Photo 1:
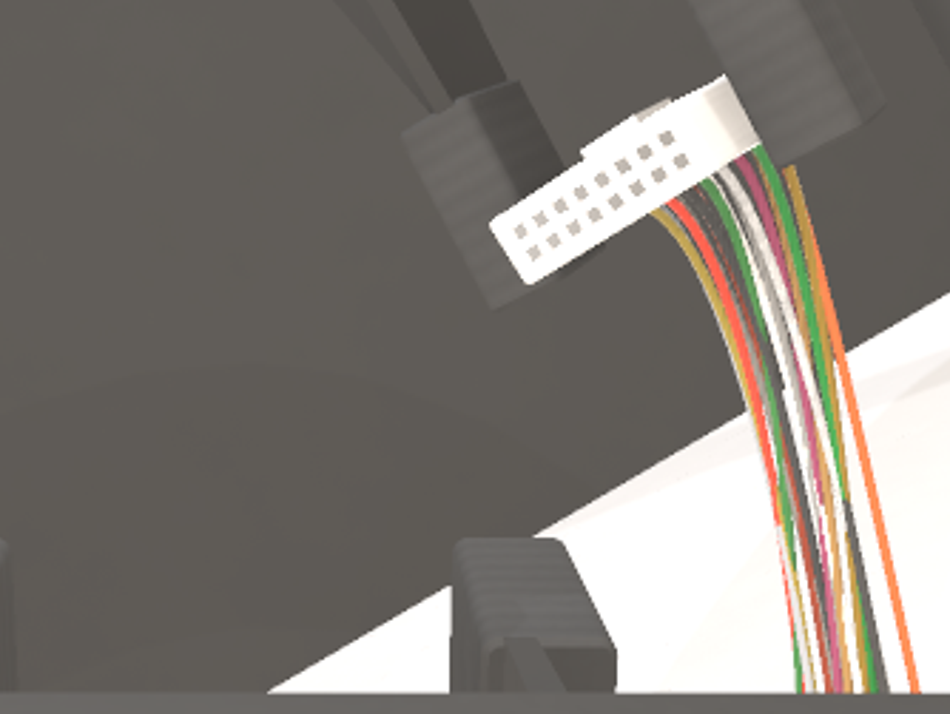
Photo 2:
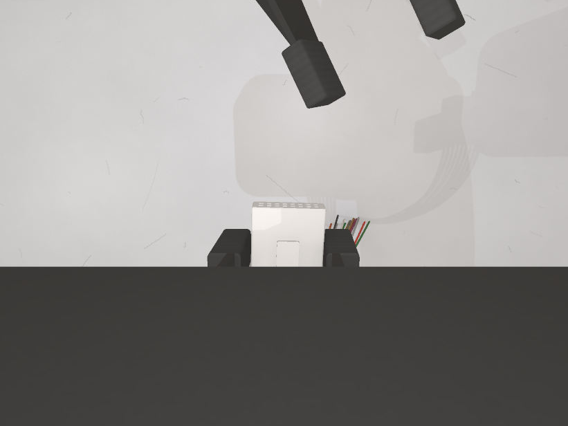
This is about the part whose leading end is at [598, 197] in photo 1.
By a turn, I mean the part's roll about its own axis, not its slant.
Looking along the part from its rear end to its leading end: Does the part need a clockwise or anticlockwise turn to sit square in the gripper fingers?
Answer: Anticlockwise
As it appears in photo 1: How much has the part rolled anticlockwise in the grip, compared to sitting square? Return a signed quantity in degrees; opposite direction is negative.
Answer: 4
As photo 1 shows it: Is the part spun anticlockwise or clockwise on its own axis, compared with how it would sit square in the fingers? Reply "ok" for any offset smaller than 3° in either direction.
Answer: Anticlockwise
